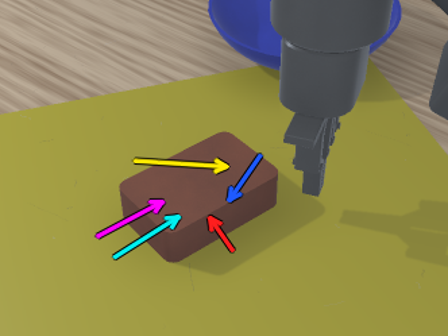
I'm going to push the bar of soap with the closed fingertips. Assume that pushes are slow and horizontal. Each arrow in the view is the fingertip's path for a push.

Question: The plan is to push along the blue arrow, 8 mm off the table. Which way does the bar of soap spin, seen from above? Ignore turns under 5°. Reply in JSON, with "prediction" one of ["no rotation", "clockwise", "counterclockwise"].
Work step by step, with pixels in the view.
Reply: The push goes from (260, 155) to (229, 199).
In the view, it goes mostly down.
The center of mass is at (199, 194). Projected to the push's height, it's at (200, 200).
The push's line passes right of the center of mass.
Pushing down, right of the center of mass, turns it clockwise.
Answer: {"prediction": "clockwise"}
